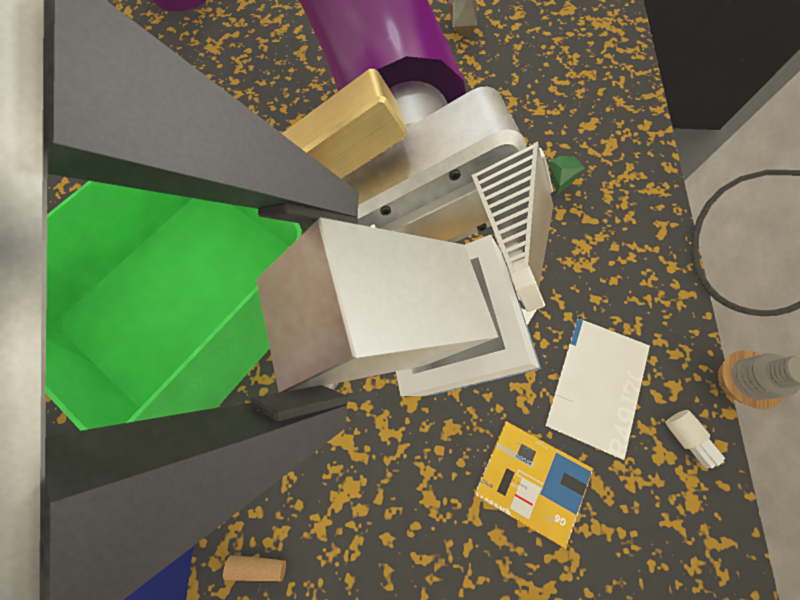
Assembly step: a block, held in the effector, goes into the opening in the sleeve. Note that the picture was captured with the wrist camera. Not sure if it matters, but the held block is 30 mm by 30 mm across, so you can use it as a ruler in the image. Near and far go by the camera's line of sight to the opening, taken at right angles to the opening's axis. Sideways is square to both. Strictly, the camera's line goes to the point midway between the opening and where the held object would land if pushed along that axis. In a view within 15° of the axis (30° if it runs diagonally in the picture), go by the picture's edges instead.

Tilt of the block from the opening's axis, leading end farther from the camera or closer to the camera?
closer
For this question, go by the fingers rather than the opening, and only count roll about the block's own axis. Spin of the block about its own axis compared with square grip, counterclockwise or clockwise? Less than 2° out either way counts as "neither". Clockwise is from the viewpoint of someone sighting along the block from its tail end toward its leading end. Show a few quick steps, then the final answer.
Across its leading end, its midline runs from [430, 267] to [458, 351]
Square in the fingers, that would run from [447, 263] to [441, 352]
So it's rolled about 28° counterclockwise
Answer: counterclockwise
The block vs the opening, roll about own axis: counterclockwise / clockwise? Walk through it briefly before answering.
Across its leading end, its midline runs from [430, 267] to [458, 351]
Matched to the opening, that would run from [431, 266] to [457, 351]
So it's rolled about 2° counterclockwise
Answer: counterclockwise
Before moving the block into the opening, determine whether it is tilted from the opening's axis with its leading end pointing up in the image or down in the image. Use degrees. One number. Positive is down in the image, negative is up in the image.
-18
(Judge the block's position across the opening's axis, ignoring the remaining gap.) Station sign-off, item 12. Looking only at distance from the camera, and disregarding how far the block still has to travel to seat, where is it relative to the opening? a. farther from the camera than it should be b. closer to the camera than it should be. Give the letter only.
b
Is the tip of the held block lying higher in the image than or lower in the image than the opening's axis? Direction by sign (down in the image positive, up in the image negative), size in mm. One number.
-2.1
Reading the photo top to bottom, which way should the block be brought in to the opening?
Toward the bottom
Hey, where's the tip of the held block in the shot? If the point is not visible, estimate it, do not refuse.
[444, 308]
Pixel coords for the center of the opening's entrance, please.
[445, 315]
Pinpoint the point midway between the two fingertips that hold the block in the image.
[338, 309]
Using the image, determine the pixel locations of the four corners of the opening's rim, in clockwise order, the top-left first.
[394, 287], [478, 256], [505, 349], [412, 374]
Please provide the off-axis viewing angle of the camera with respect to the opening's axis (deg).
22
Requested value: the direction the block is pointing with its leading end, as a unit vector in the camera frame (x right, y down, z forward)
[0.68, 0.00, 0.73]
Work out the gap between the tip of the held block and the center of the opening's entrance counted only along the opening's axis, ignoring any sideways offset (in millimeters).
6.6
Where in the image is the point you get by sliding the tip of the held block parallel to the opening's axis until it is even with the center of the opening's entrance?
[450, 311]
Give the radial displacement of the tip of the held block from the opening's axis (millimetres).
2.2
